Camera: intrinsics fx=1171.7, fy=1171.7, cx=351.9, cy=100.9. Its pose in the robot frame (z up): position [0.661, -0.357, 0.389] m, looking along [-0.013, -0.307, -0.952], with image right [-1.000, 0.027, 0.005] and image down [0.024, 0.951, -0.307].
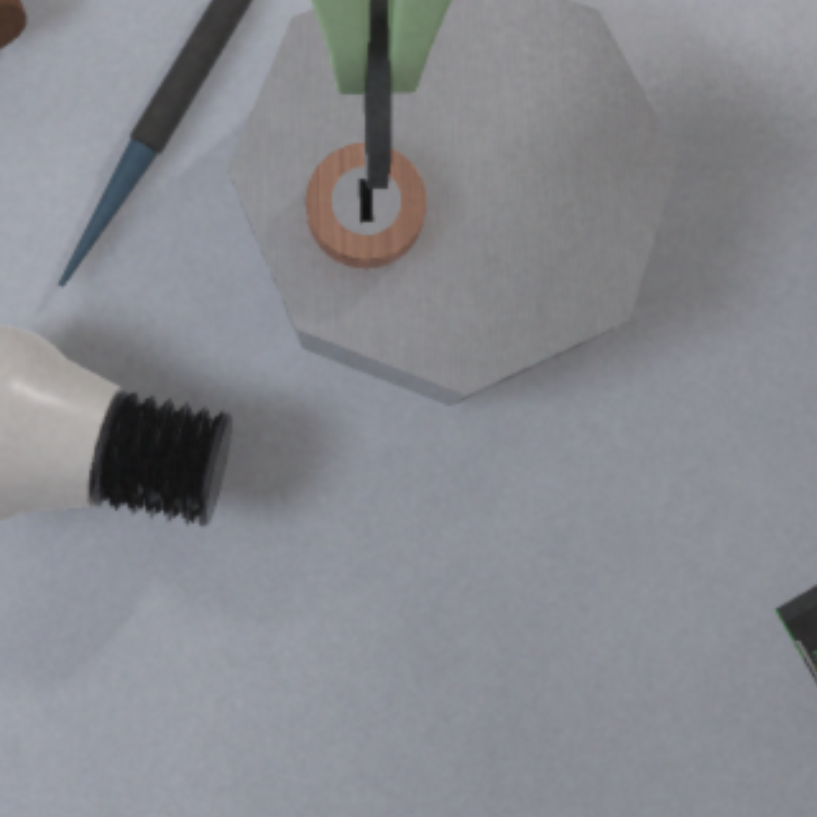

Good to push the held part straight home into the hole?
Yes. It's lined up and straight, so guide it straight in.

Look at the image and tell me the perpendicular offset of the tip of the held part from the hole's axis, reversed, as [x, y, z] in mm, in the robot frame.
[0.3, 0.2, 0.0]

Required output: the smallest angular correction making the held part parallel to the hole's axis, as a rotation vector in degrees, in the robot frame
[0, 0, 0]

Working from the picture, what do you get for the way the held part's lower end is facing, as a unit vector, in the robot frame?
[0.00, 0.00, -1.00]

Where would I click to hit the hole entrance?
[366, 200]

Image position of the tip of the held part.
[370, 160]

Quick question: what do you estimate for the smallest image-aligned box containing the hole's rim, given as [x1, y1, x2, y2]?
[358, 178, 373, 222]

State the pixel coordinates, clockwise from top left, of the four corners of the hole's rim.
[358, 178], [372, 178], [373, 222], [360, 222]

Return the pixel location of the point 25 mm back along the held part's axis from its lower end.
[373, 122]

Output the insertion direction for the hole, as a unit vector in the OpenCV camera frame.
[0.00, 0.31, 0.95]

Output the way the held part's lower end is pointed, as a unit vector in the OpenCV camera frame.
[-0.01, 0.31, 0.95]

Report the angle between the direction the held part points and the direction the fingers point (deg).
12

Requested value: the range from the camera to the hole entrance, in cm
25.2 cm

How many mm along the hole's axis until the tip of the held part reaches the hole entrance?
Hard to tell from nearly end-on: probably 28 to 55 mm. A side view would help.

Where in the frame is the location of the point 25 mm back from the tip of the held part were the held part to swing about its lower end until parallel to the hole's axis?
[373, 122]

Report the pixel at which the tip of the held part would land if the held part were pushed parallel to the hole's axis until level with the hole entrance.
[367, 199]
